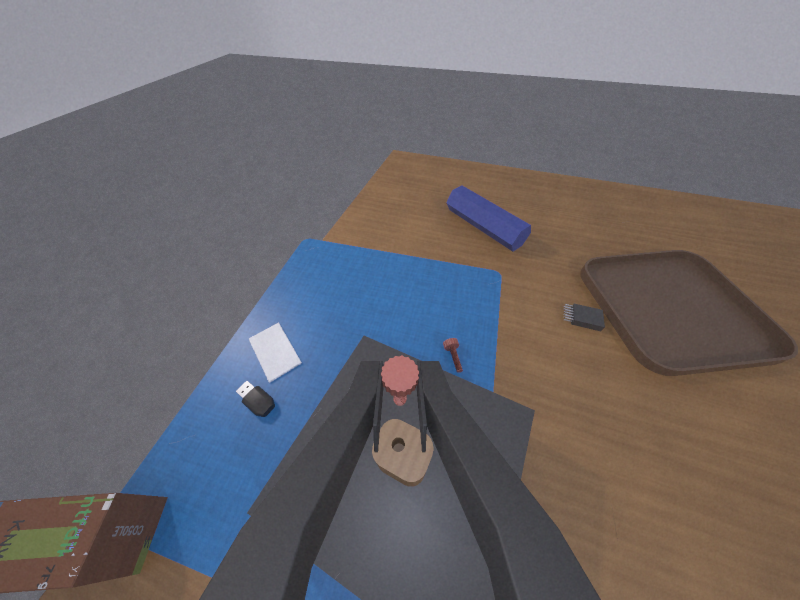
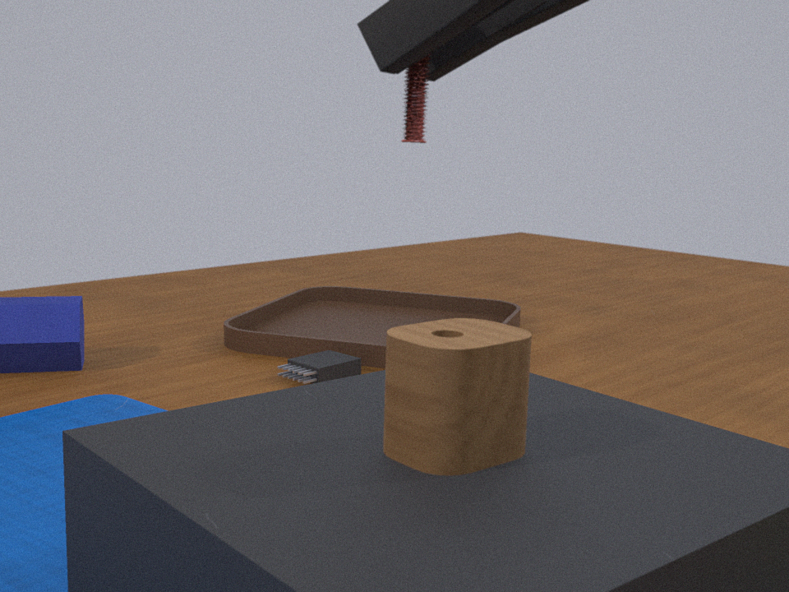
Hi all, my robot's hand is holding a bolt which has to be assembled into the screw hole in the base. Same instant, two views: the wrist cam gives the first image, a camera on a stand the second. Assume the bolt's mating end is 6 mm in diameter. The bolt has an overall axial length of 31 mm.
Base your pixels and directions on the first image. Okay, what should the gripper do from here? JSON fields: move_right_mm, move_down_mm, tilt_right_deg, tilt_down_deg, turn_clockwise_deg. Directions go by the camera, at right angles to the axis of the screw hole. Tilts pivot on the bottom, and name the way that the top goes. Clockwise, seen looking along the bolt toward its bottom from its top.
{"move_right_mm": -2.0, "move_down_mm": 10.8, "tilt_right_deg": -1, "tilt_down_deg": 0, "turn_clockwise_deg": 0}
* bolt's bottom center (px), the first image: [400, 399]
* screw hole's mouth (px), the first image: [398, 444]
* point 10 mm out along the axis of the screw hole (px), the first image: [397, 440]
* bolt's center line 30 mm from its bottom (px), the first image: [400, 373]
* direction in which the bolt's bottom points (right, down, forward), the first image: [0.00, 0.61, 0.79]
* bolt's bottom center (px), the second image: [413, 142]
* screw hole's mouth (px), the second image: [447, 333]
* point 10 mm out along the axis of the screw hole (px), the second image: [449, 291]
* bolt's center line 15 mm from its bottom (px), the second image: [416, 75]
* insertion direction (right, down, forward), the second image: [-0.03, 0.98, 0.18]
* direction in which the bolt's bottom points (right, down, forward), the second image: [-0.04, 0.99, 0.17]
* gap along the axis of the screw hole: 43.2 mm
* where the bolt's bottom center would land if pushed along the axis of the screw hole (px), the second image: [407, 326]
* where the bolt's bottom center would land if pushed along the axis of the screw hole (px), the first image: [401, 424]
